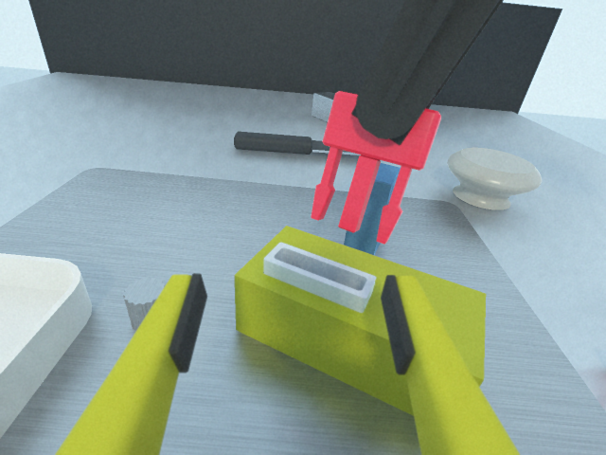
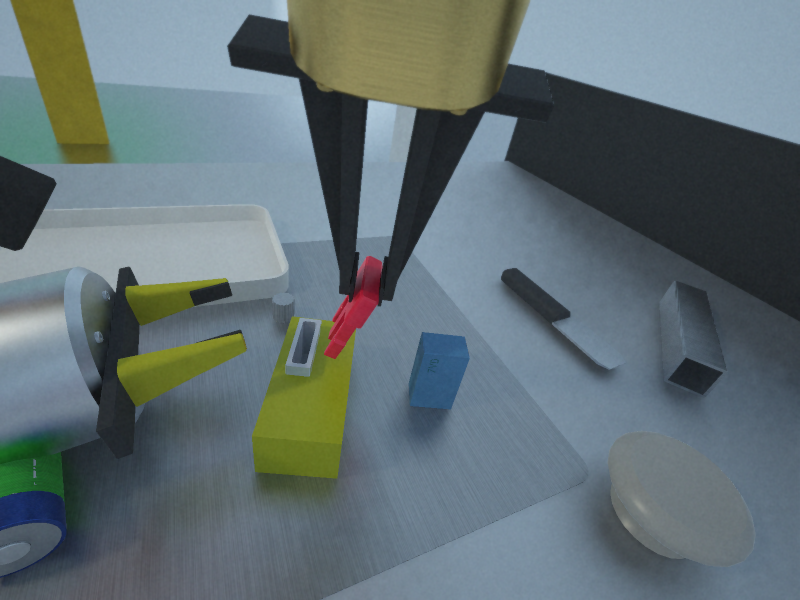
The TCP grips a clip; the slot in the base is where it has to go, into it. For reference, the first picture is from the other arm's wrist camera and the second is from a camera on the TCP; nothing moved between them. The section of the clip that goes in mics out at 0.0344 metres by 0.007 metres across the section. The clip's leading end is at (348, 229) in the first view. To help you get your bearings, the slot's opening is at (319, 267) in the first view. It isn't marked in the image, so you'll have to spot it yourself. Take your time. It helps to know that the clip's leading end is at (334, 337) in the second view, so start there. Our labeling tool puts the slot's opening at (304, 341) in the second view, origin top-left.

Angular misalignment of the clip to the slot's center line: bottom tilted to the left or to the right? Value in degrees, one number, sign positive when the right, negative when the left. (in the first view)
-7
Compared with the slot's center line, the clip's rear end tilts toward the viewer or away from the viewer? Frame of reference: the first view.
Away
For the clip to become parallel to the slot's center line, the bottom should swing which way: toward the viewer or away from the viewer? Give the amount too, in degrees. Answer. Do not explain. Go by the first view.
Away, 19 deg
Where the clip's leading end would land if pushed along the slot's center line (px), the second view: (333, 349)
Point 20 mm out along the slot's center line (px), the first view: (325, 222)
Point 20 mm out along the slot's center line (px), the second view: (305, 315)
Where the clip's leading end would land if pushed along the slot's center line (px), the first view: (344, 248)
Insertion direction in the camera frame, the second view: [-0.16, 0.80, 0.57]
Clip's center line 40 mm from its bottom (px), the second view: (365, 288)
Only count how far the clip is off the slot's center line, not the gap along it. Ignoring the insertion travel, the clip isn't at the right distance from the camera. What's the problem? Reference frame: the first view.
It's too far from the camera.
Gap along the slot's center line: 9.4 mm
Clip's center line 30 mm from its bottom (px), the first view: (371, 153)
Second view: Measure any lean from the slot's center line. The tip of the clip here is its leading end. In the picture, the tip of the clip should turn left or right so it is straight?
right
